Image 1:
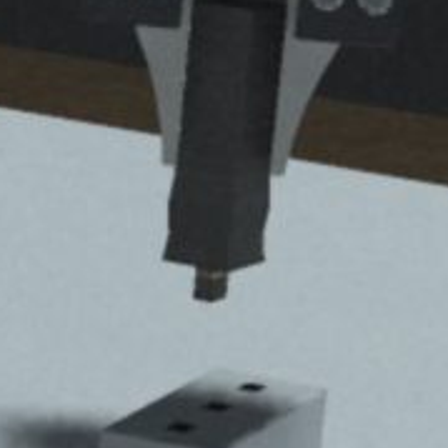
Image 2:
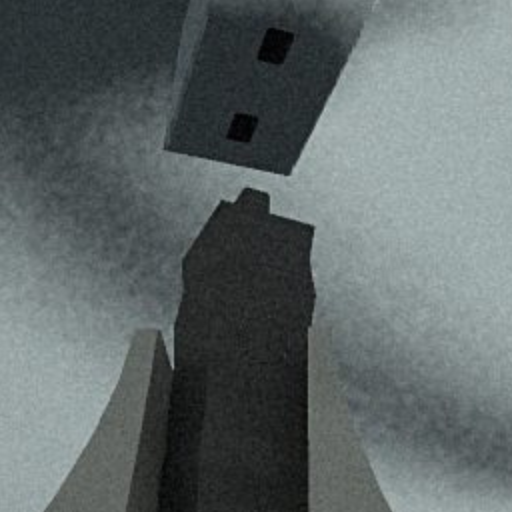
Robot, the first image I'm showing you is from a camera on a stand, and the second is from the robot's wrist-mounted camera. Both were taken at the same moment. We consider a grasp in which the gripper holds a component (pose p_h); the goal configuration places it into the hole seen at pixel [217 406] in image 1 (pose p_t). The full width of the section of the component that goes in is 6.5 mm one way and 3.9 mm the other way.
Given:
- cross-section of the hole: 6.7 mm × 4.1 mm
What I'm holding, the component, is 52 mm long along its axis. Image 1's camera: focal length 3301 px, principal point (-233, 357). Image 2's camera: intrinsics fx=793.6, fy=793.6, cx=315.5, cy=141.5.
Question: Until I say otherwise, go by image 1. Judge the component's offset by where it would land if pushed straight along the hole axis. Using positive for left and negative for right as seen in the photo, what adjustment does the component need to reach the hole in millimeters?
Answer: -3 mm
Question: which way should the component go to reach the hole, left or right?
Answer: right
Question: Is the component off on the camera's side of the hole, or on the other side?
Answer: the camera's side
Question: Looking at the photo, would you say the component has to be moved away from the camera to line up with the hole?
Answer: Yes
